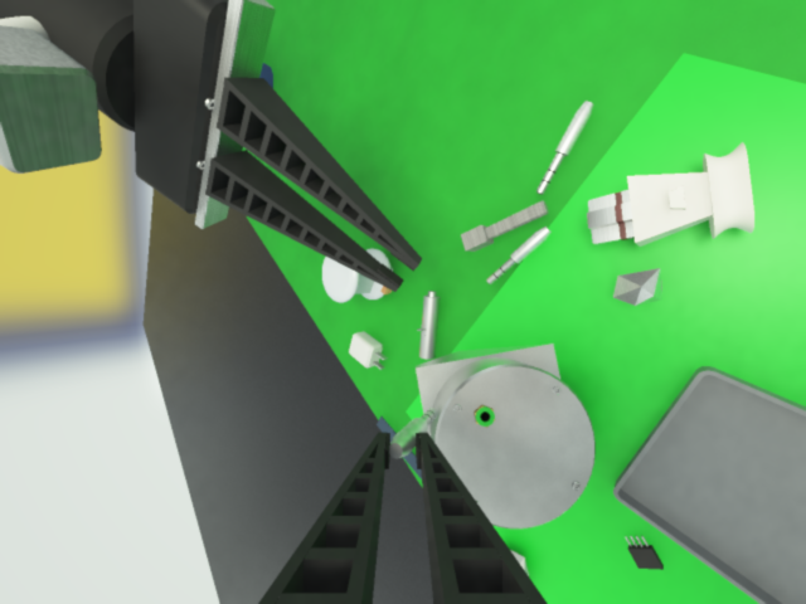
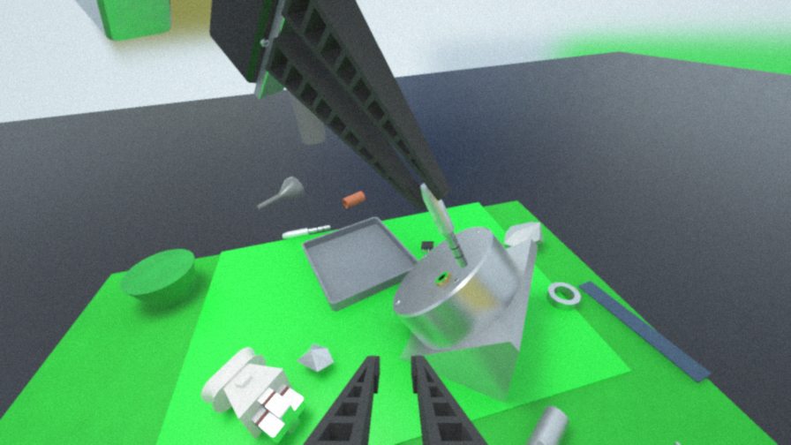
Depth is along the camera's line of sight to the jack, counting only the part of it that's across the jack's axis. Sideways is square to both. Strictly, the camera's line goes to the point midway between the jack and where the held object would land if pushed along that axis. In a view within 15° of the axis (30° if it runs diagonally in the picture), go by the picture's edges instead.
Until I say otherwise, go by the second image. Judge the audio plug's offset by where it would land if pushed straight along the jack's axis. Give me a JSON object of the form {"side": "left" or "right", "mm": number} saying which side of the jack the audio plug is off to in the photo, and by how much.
{"side": "right", "mm": 17}
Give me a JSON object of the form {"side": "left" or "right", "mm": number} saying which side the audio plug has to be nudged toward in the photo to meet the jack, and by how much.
{"side": "left", "mm": 17}
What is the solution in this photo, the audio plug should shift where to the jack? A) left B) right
A
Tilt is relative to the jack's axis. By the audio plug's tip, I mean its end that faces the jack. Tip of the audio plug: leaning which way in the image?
Left
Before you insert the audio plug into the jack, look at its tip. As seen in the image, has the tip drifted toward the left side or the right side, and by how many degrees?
The left side, 12 degrees
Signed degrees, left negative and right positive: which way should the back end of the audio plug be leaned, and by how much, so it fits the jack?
-12°
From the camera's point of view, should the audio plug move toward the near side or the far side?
Toward the far side.
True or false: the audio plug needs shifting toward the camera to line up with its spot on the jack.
False
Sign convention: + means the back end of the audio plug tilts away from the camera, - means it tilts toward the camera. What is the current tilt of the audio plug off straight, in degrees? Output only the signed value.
-17
